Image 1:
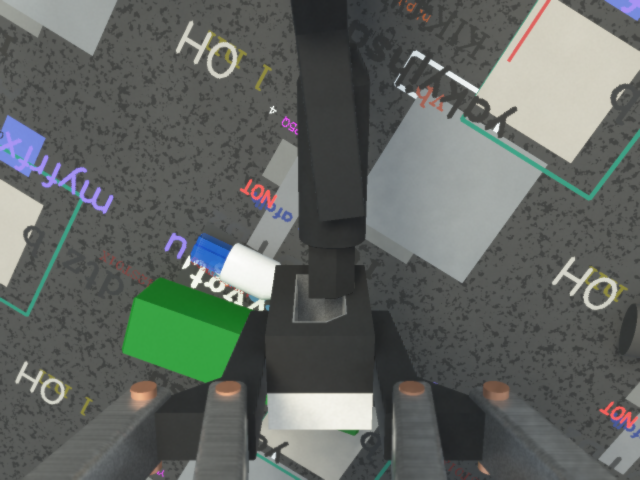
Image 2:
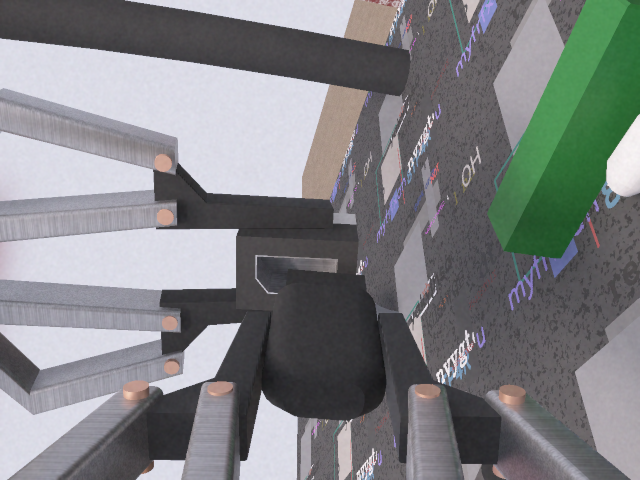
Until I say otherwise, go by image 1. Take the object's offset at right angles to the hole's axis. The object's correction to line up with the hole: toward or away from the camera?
Toward

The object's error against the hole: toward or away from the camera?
Away

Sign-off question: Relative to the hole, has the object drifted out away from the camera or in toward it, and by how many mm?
Out away from the camera, 8.4 mm

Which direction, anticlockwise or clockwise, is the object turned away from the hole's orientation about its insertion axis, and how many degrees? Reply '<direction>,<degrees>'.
clockwise,2

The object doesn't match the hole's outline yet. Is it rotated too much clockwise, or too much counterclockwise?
It's rotated too much clockwise.

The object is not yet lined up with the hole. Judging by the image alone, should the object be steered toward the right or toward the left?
Toward the left

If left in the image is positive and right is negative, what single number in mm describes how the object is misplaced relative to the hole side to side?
-2.9 mm
